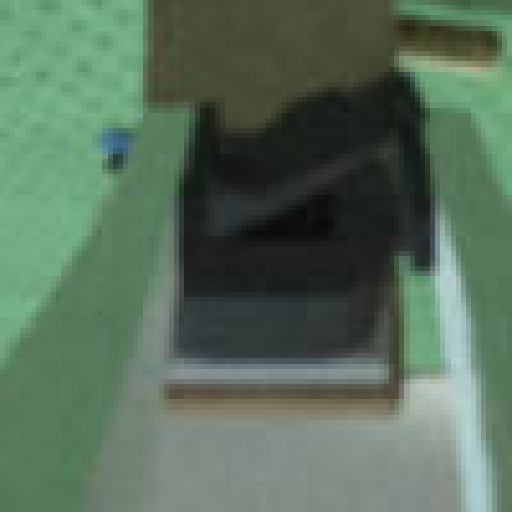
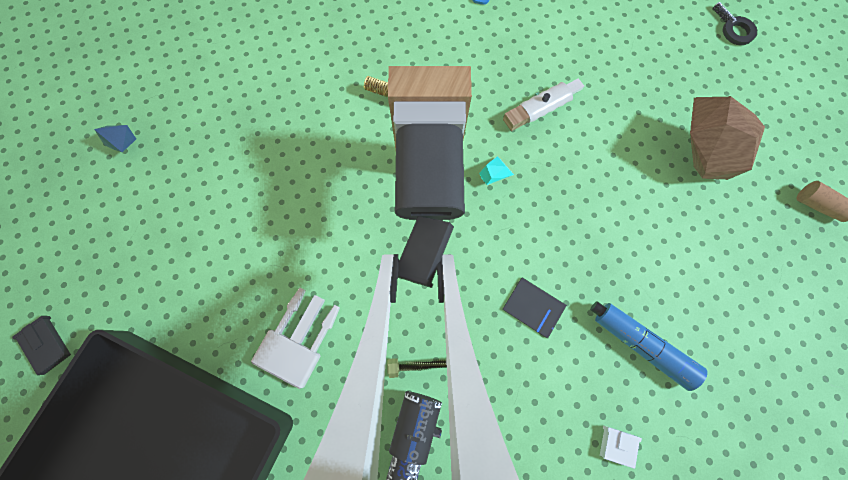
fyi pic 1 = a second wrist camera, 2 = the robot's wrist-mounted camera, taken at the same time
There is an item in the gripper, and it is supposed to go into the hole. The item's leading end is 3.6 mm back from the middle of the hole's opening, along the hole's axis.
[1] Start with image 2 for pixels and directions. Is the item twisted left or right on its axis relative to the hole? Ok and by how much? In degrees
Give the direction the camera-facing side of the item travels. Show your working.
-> Across its tip, its midline runs from (420, 217) to (452, 224)
Matched to the hole, that would run from (417, 214) to (454, 228)
So it's rolled about 29° left
Answer: left, 29°

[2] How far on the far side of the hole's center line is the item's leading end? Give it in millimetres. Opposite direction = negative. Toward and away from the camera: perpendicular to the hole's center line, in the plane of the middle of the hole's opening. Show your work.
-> Image 2: tip at (435, 221), hole at (431, 213)
Image 1: tip at (231, 208), hole at (252, 215)
Let g be the gap along the axis, d the offset away from image 2's camera, and s the offset to the right in image 2
s ≈ 2.2 mm
In image 2 it looks 3.3 mm out along the axis: 0.95 g + 0.32 d = 3.3
In image 1 it looks 1.1 mm out along the axis: 0.27 g + 0.96 d + 0.11 s = 1.1
Solving: g = 3.5 mm, d = -0.1 mm
Answer: -0.1

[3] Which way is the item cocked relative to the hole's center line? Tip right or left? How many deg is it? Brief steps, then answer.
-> Tip at (435, 221)
20 mm back along its center line: (419, 260)
If it were straight, that would be at (436, 263)
The difference has a component of 16.6 px left
At about 2.24 px/mm, that's 16.6 / 2.24 = 7.4 mm
Its rear end leans asin(7.4 / 20) = 22° that way, so its tip points right
Answer: right, 22°

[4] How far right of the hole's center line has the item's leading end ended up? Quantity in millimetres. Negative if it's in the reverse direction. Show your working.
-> Tip at (435, 221), hole at (431, 213)
Gap along the axis ≈ 3.6 mm
Pushed straight in, it lands at (435, 213)
Its miss has a component of 4.7 px right
Scale that way ≈ 2.17 px/mm
Offset = 4.7 / 2.17 = 2.2 mm
Answer: 2.2

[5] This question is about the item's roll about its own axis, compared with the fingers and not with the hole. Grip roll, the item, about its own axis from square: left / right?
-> left
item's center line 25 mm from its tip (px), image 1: (318, 143)
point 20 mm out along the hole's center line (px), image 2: (431, 256)
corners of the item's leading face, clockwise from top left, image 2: (417, 215), (450, 221), (454, 226), (422, 220)
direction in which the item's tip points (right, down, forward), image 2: [0.37, -0.90, 0.24]
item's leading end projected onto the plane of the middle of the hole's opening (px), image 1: (233, 216)

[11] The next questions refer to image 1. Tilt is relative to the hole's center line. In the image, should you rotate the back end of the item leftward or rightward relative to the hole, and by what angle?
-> Leftward, 22°

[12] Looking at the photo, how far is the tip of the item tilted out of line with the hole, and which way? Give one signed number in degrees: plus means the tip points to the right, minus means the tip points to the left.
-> -22°
